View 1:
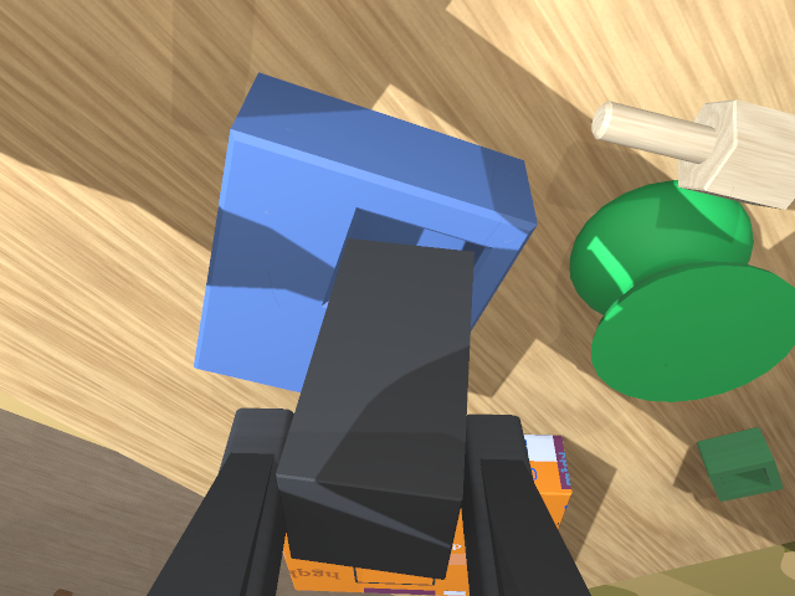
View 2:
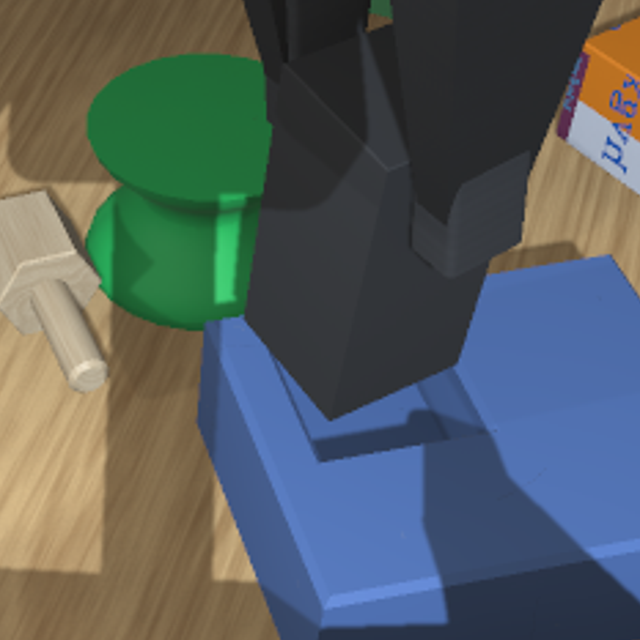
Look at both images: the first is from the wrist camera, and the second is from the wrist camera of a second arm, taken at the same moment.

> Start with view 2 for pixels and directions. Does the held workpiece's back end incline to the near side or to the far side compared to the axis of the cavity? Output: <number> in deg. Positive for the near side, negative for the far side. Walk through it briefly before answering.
If it were straight, the held workpiece would be seen about 47° from end-on
It's seen about 43° from end-on
Its back end leans 47 - 43 = 4° to the near side, so its tip points to the far side
Answer: 4

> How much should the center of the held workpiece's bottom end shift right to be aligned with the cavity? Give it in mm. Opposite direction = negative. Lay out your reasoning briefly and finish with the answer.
Tip at (348, 342), cavity at (376, 381)
Gap along the axis ≈ 12.3 mm
Pushed straight in, it lands at (340, 391)
Its miss has a component of 34.0 px left
Scale that way ≈ 5.53 px/mm
Offset = 34.0 / 5.53 = 6.1 mm
Answer: 6.1

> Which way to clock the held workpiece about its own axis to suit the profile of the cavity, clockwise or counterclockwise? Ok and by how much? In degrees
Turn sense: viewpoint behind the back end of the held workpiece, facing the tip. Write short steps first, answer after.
Across its tip, its midline runs from (285, 370) to (411, 315)
Matched to the cavity, that would run from (275, 355) to (421, 330)
So it's rolled about 16° counterclockwise
Answer: 16 degrees clockwise

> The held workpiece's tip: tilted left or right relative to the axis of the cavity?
Left

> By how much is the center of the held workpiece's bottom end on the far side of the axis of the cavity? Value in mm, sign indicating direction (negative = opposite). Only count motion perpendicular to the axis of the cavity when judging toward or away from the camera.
-4.0

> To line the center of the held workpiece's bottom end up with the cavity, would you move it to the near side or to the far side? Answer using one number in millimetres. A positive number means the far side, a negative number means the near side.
4.0
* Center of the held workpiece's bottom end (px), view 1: (407, 291)
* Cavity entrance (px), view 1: (402, 278)
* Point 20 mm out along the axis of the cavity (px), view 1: (399, 337)
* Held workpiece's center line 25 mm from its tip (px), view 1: (393, 374)
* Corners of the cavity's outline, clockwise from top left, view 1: (360, 213), (485, 250), (438, 333), (327, 304)
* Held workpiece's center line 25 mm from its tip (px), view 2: (372, 242)
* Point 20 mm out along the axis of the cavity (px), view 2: (392, 301)
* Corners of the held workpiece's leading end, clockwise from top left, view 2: (243, 320), (367, 268), (457, 365), (329, 423)
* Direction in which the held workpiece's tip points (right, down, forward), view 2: [0.02, 0.58, 0.82]
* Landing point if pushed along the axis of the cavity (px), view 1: (409, 257)
